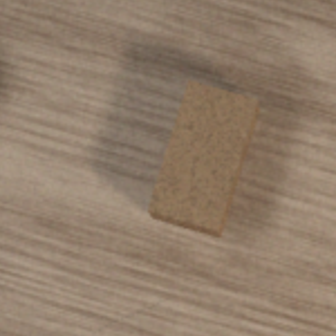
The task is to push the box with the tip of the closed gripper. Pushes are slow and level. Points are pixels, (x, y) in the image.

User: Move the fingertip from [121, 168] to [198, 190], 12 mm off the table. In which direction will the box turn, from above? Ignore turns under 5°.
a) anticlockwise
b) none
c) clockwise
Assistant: a
